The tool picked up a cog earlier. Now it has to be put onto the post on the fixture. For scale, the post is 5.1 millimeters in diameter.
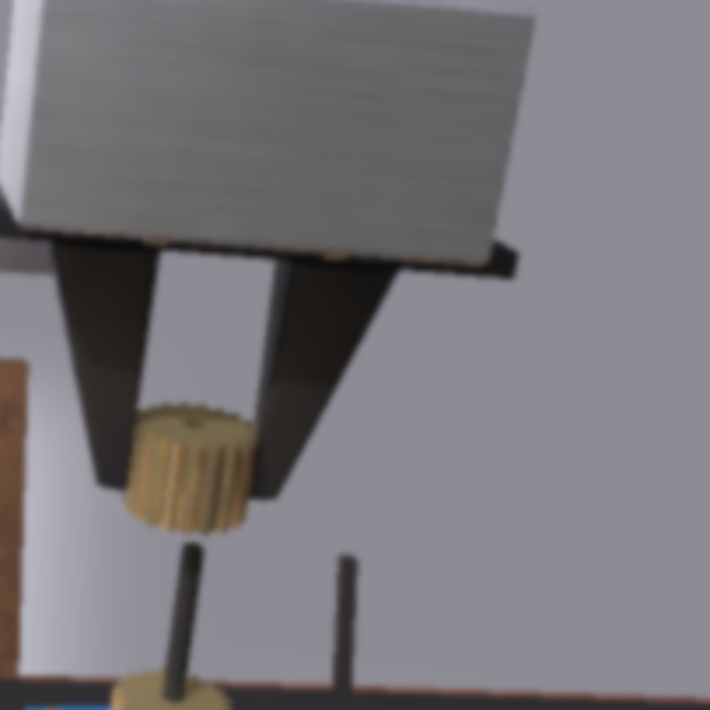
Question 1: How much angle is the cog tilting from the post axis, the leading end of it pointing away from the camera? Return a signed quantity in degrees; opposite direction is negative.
2
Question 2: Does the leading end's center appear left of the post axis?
Yes
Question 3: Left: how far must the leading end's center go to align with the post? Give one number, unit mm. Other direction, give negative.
-3.0
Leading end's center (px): [184, 509]
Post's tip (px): [193, 545]
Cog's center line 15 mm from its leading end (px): [193, 443]
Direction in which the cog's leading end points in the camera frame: [-0.07, 0.93, 0.36]
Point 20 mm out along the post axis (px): [206, 456]
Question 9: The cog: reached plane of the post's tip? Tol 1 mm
No
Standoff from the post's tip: 7.8 mm
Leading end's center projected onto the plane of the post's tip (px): [179, 543]
